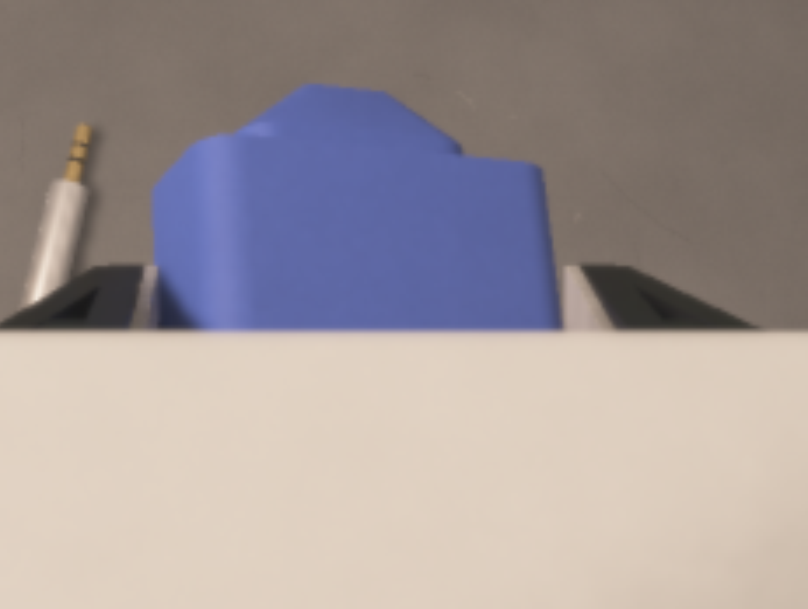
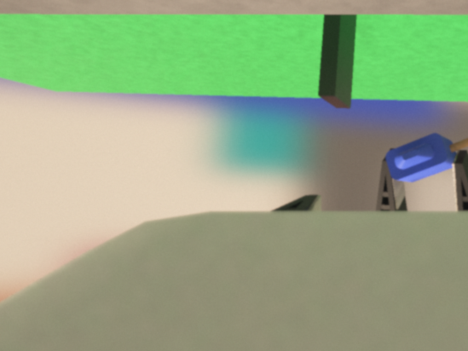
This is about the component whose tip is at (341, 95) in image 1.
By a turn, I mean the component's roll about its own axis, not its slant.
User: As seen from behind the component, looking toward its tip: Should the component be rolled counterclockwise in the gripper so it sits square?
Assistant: Yes

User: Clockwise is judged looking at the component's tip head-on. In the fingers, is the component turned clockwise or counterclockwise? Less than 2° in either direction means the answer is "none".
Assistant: Counterclockwise
